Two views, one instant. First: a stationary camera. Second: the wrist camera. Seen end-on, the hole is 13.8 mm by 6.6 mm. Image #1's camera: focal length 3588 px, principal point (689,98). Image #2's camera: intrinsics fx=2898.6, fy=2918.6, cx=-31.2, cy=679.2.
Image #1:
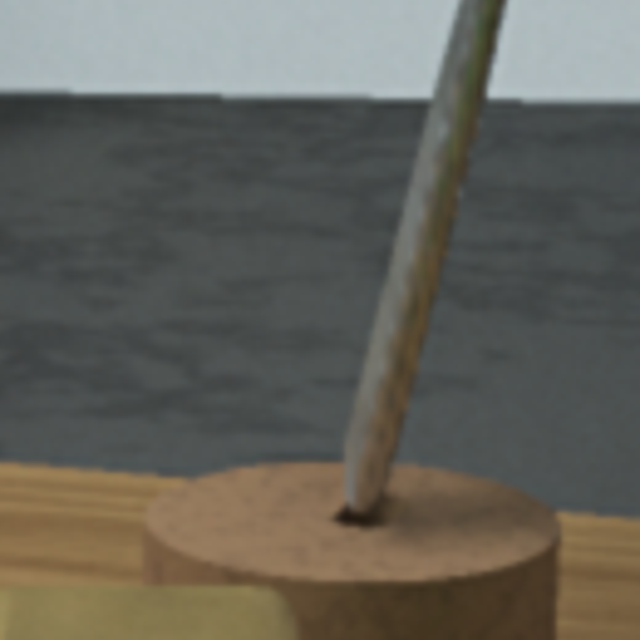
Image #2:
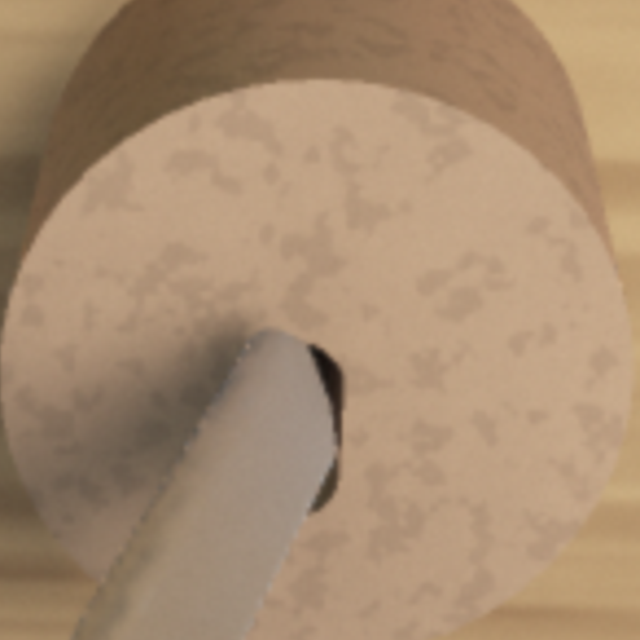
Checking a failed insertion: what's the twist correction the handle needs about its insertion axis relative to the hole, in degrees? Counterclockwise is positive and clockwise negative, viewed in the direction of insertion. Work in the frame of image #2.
-24°

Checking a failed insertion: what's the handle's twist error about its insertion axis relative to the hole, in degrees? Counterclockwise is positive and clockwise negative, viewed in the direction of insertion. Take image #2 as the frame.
24°

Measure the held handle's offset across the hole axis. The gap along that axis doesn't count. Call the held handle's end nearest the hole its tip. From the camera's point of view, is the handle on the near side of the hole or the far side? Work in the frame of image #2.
The near side.

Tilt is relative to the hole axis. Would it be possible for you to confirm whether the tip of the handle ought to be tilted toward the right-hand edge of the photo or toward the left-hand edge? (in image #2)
It ought to be tilted toward the left-hand edge.
